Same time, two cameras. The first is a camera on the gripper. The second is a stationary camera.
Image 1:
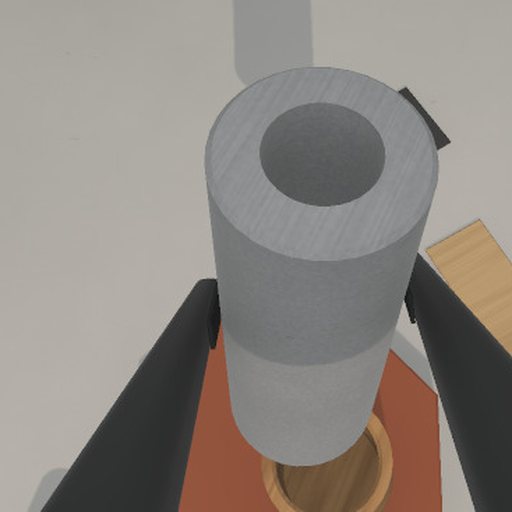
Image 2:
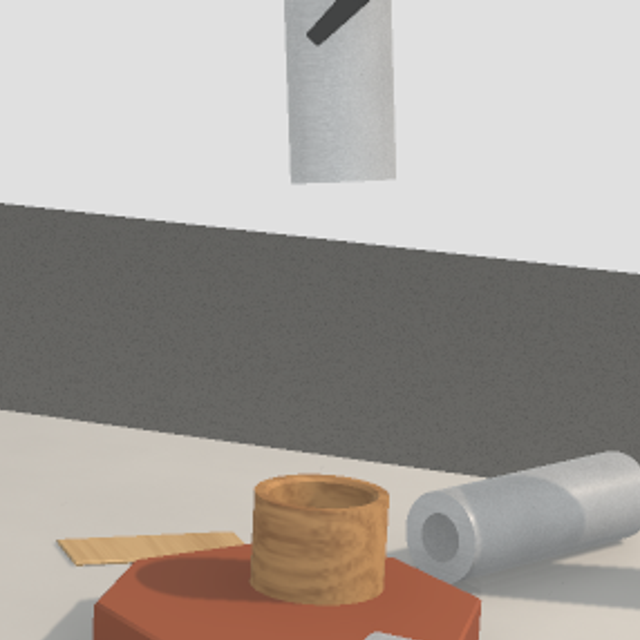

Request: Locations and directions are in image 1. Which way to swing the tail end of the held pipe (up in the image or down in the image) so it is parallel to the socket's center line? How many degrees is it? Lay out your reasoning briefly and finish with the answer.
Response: Tip at x=302, y=392
50 mm back along its center line: x=312, y=271
If it were straight, that would be at x=267, y=309
The difference has a component of 38.4 px up in the image
At about 6.81 px/mm, that's 38.4 / 6.81 = 5.6 mm
Its tail end leans asin(5.6 / 50) = 6° that way, so its tip points down in the image
So: Down, 6 degrees
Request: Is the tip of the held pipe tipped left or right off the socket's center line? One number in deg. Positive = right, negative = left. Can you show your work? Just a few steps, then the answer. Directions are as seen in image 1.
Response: Tip at x=302, y=392
50 mm back along its center line: x=312, y=271
If it were straight, that would be at x=267, y=309
The difference has a component of 43.4 px right
At about 7.07 px/mm, that's 43.4 / 7.07 = 6.1 mm
Its tail end leans asin(6.1 / 50) = 7° that way, so its tip points left
So: -7
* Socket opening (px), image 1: x=326, y=460
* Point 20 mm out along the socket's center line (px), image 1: x=321, y=447
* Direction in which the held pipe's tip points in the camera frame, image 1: [-0.06, 0.58, 0.81]
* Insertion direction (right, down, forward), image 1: [0.07, 0.49, 0.87]
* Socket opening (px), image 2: x=321, y=492
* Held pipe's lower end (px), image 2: x=343, y=181
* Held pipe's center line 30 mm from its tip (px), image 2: x=339, y=61
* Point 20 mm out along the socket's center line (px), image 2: x=326, y=419
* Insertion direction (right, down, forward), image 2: [-0.04, 0.95, 0.31]
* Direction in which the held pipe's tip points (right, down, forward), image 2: [0.04, 0.98, 0.18]
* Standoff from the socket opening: 82.6 mm
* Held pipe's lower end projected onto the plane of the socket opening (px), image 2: x=325, y=491
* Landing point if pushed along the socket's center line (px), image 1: x=331, y=463
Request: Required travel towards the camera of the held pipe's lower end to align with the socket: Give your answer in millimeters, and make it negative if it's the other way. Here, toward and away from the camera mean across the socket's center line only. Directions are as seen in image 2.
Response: 1.1
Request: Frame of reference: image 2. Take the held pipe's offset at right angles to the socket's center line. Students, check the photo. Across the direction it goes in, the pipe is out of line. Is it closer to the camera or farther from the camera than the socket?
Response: Farther
